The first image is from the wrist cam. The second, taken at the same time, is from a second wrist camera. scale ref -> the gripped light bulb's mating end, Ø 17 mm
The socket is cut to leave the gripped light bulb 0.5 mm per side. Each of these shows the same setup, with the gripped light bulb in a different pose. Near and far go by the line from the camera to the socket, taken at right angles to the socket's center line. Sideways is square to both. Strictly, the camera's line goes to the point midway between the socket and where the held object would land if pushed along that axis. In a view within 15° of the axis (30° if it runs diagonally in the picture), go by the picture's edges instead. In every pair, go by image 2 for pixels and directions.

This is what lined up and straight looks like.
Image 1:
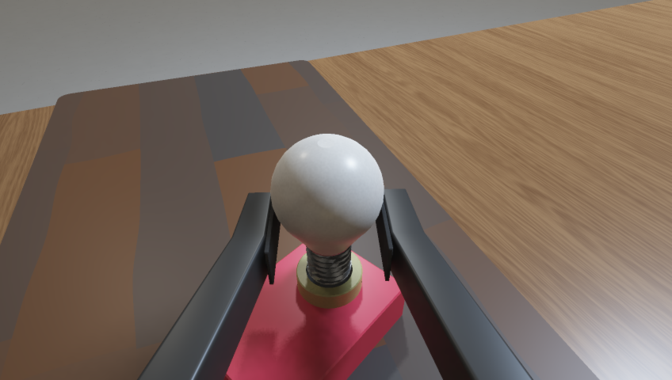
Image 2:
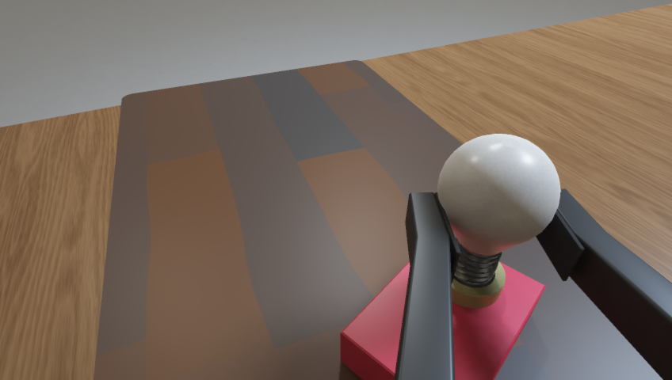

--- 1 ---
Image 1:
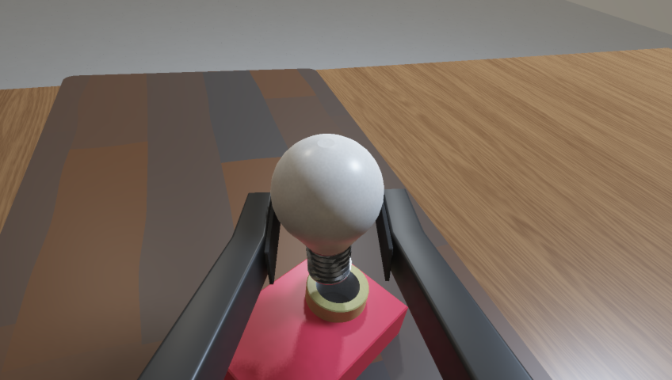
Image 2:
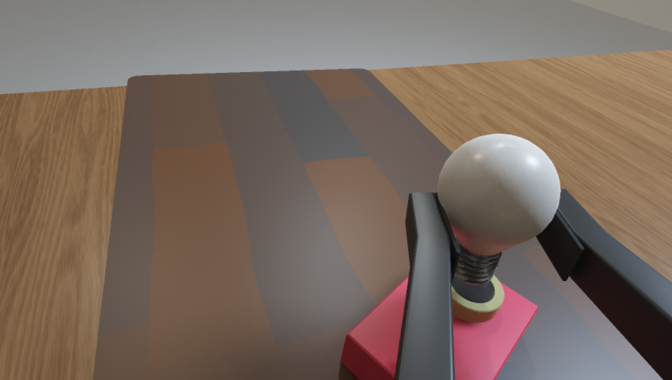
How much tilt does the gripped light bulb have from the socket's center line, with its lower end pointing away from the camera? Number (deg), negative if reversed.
4
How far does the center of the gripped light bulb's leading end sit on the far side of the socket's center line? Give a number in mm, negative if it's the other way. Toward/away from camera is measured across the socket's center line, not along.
-3.6
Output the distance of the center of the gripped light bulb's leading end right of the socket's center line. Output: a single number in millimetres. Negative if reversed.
-3.1
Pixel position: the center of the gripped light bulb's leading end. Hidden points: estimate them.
(470, 268)
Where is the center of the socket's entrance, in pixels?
(472, 284)

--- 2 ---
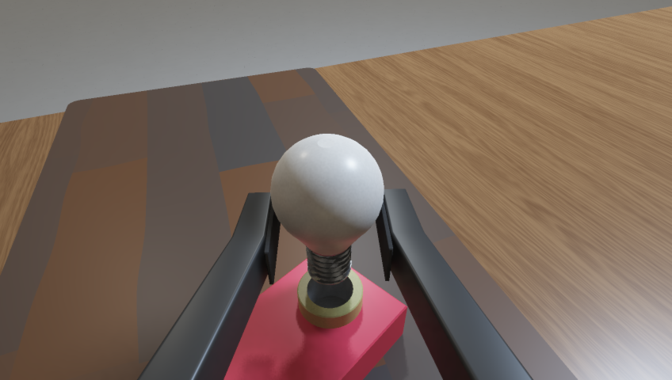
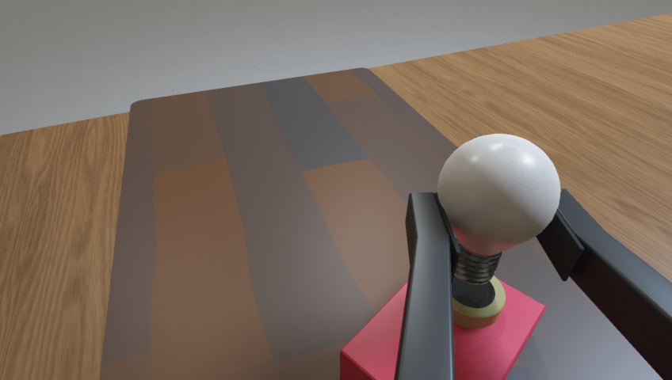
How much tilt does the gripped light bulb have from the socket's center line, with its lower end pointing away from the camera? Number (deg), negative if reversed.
0
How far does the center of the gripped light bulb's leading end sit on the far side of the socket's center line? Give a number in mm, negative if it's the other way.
3.6
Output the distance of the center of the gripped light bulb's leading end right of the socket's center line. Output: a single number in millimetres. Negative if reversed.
-2.2
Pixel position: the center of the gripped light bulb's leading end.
(470, 268)
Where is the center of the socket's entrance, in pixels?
(470, 288)
